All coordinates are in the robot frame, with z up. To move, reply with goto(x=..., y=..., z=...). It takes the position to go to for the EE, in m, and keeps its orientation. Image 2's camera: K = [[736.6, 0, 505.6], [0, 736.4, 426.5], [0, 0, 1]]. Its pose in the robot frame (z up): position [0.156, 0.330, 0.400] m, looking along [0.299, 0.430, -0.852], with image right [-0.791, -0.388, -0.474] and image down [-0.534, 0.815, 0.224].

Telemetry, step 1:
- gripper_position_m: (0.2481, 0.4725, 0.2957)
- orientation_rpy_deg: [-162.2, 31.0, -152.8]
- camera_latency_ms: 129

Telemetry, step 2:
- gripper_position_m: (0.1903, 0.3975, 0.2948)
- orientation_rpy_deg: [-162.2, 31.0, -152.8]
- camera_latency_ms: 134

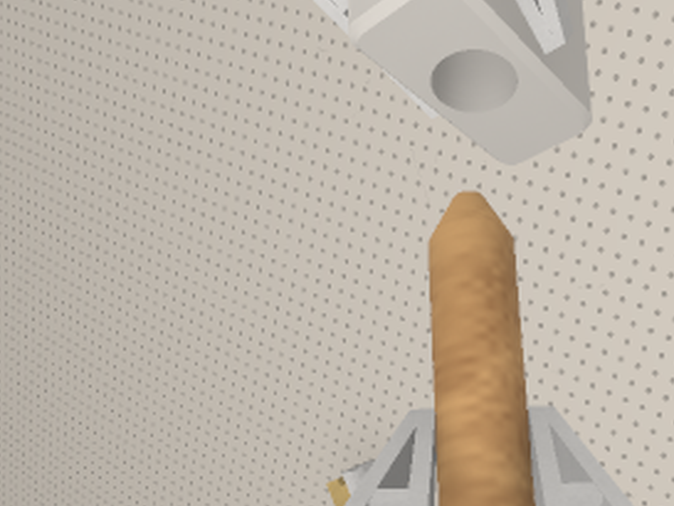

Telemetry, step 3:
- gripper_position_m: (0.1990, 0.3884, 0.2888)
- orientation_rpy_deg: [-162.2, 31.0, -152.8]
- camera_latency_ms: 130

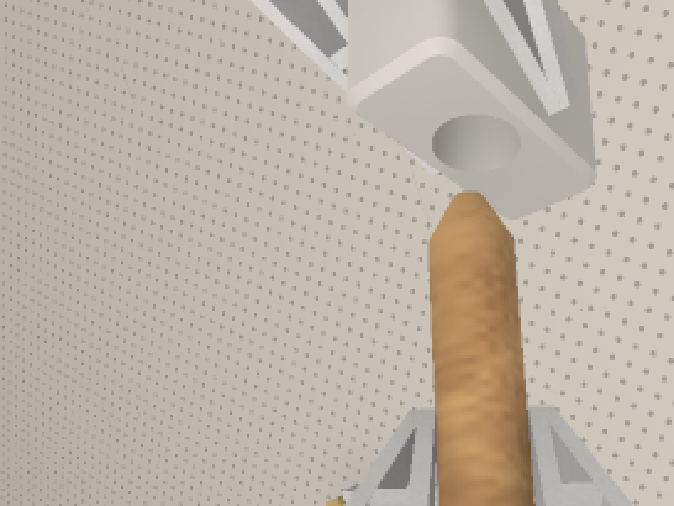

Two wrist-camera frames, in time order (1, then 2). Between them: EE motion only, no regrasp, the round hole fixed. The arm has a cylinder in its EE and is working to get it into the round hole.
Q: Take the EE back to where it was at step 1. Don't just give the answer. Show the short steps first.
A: Now at (0.1990, 0.3884, 0.2888)
Move by (0.0491, 0.0841, 0.0069)
x: 0.1990 + 0.0491 = 0.2481
y: 0.3884 + 0.0841 = 0.4725
z: 0.2888 + 0.0069 = 0.2957
Answer: goto(x=0.2481, y=0.4725, z=0.2957)
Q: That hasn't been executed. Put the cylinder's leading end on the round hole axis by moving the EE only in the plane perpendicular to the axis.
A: goto(x=0.1964, y=0.3827, z=0.2936)
